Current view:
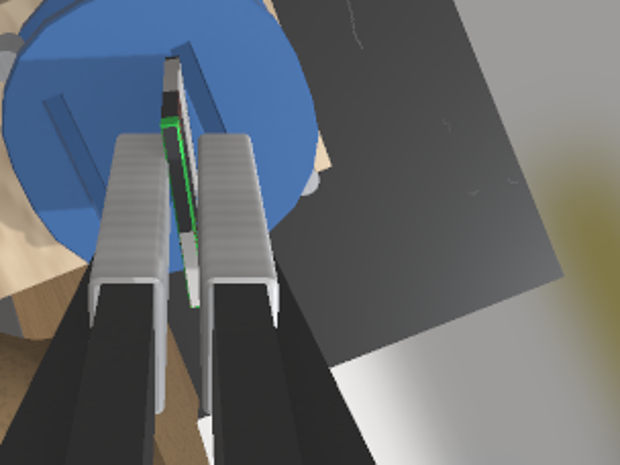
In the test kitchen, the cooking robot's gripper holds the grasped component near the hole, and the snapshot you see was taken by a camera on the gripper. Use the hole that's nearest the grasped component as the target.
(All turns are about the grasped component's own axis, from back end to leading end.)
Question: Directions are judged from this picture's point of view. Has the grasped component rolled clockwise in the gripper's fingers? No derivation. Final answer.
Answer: no
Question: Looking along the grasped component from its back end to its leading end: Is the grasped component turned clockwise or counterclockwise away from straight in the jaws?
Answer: counterclockwise
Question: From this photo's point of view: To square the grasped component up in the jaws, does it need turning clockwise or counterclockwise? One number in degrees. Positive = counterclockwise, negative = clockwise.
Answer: -8
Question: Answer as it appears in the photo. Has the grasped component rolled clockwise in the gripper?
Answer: no
